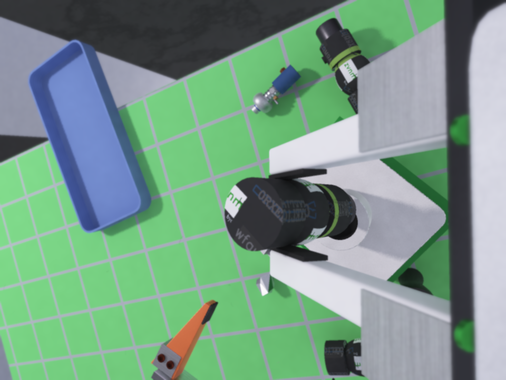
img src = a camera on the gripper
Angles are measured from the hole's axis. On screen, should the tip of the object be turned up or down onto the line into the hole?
up
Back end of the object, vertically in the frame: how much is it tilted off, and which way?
5°, up
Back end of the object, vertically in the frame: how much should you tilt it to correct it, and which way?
5°, down
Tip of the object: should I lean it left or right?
Left.
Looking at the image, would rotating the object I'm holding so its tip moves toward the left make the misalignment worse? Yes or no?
No
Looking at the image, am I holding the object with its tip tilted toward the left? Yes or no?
No
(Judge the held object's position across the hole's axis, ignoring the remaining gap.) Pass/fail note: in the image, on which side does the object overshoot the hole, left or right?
Right
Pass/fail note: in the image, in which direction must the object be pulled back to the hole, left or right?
Left
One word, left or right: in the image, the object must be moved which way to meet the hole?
left
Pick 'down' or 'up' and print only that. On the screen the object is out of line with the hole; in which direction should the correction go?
down
